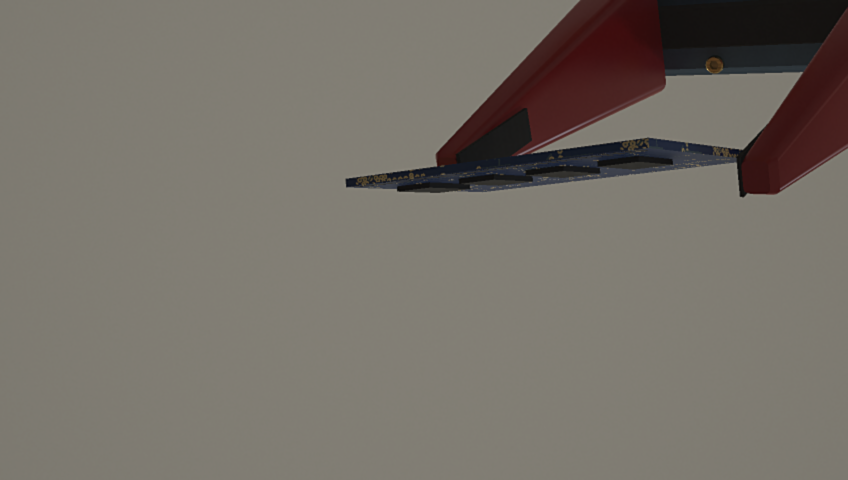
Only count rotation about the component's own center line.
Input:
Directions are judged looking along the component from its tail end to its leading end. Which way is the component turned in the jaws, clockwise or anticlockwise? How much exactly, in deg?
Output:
7 degrees clockwise
